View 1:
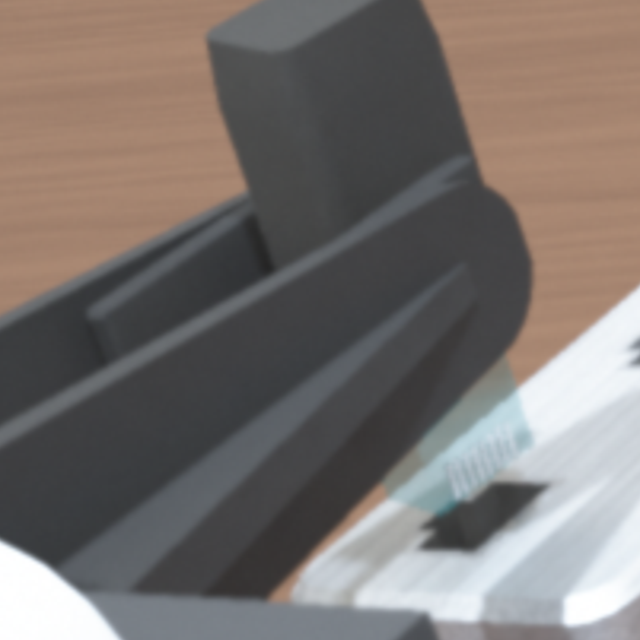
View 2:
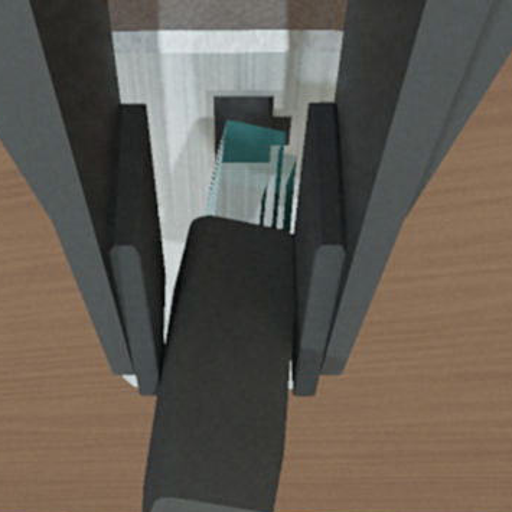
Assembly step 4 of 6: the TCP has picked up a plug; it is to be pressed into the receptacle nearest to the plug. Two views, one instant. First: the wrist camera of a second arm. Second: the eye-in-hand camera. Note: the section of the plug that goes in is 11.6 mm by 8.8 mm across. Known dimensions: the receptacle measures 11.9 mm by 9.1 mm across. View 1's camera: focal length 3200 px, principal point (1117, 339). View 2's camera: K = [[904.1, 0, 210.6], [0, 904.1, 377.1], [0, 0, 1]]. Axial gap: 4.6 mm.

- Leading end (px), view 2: (245, 159)
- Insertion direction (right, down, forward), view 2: [0.01, -0.91, 0.42]
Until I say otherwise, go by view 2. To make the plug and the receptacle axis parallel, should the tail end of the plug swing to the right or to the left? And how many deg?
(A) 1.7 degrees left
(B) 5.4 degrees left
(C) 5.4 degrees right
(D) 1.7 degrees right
C
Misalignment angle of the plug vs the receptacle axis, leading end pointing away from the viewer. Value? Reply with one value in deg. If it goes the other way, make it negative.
4.0
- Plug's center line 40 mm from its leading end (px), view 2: (208, 478)
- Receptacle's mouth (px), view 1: (484, 516)
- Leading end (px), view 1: (462, 473)
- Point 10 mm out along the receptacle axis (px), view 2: (243, 200)
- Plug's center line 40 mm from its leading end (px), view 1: (327, 63)
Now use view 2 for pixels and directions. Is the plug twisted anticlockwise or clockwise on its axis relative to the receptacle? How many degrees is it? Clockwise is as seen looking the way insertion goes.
Clockwise, 11.0 degrees
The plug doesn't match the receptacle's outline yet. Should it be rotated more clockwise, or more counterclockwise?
It should be rotated more counterclockwise.
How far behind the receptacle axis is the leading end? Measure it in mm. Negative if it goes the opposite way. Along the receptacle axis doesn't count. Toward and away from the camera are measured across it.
-0.5
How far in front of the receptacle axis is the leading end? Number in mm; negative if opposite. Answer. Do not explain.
0.5
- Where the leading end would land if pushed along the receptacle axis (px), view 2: (245, 127)
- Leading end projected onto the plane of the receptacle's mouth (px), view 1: (478, 519)
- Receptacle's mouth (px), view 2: (243, 130)
